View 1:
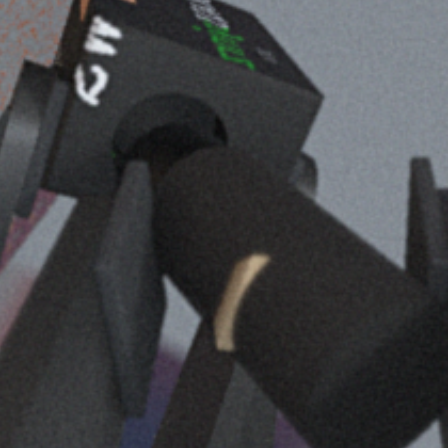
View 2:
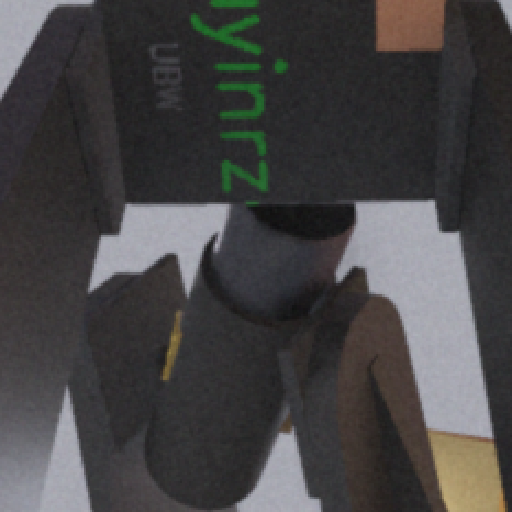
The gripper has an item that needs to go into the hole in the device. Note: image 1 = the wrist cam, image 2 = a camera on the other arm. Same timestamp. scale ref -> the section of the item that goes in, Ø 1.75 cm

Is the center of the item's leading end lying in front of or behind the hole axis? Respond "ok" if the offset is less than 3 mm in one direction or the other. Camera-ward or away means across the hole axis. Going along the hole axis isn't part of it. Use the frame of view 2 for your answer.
ok

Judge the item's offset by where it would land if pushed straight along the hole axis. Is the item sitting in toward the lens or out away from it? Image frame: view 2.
in

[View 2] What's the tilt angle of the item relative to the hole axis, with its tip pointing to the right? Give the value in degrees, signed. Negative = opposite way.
17

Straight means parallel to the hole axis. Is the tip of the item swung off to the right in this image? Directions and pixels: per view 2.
Yes.

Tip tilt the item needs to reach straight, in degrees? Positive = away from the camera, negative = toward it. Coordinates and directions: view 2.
+5°

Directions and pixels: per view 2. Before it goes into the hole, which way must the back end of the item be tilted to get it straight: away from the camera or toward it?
The back end must be tilted 5° toward the camera.

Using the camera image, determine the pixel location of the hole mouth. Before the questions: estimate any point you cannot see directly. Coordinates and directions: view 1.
x=171, y=149

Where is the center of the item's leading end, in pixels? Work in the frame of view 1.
x=169, y=174

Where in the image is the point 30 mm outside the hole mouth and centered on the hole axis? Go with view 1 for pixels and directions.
x=195, y=233

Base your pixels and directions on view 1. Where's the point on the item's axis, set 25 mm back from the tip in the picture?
x=247, y=249

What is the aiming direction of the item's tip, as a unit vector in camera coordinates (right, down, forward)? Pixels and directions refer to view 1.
[-0.51, -0.44, 0.74]

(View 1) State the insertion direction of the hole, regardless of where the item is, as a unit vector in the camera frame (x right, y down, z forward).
[-0.23, -0.44, 0.87]

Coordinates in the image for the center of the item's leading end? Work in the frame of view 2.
x=298, y=196

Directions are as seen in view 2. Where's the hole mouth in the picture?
x=296, y=151

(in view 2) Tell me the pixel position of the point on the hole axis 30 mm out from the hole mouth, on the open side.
x=301, y=321

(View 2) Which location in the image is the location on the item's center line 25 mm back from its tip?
x=252, y=321

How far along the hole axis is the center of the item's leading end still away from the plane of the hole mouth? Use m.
0.006 m

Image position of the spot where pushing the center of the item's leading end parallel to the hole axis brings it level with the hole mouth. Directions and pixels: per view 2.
x=297, y=159

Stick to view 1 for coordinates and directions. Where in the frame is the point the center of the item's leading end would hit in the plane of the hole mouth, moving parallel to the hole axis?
x=165, y=160

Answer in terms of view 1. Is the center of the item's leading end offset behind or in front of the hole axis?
behind

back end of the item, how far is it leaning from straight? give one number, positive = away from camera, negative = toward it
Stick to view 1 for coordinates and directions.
+6°

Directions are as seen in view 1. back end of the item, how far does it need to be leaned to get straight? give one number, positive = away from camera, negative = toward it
-6°
